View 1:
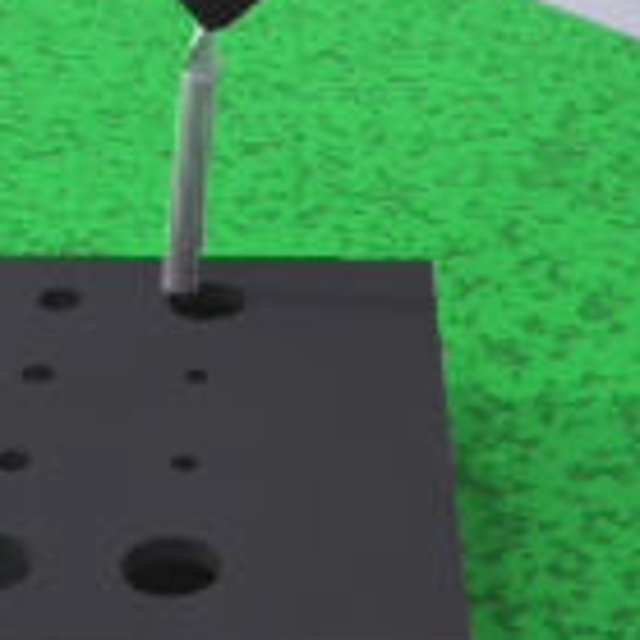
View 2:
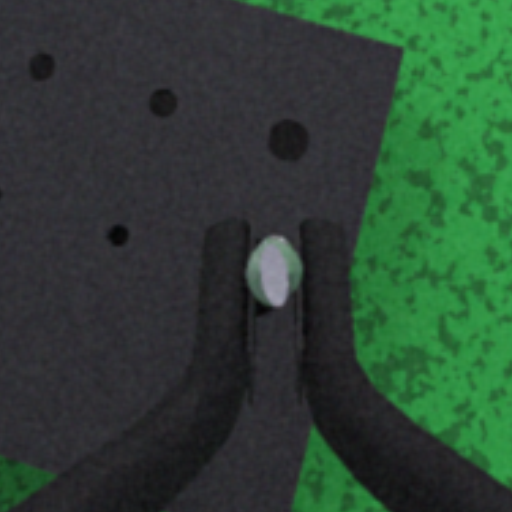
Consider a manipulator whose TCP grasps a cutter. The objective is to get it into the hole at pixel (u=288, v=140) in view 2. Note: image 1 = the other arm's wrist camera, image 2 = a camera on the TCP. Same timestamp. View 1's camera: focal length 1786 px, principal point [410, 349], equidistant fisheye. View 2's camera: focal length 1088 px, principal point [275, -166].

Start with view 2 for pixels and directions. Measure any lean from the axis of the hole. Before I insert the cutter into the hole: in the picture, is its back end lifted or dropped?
Dropped
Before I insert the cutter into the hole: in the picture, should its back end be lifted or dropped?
Lifted
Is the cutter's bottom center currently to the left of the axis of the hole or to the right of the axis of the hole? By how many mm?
2 mm left
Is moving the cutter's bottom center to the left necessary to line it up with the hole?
No
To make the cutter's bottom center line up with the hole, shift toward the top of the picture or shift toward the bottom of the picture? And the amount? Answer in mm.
17 mm up
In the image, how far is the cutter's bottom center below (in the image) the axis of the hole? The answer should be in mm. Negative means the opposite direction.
+17
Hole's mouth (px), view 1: [59, 299]
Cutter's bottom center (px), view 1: [179, 289]
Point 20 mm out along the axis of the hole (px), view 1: [51, 167]
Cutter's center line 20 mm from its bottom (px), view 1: [191, 156]
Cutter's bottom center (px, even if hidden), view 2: [275, 254]
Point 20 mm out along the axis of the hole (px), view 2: [290, 113]
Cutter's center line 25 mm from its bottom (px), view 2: [274, 259]
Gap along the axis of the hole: 0 mm
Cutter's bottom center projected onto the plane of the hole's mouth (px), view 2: [275, 254]
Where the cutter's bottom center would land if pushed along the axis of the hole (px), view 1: [179, 291]
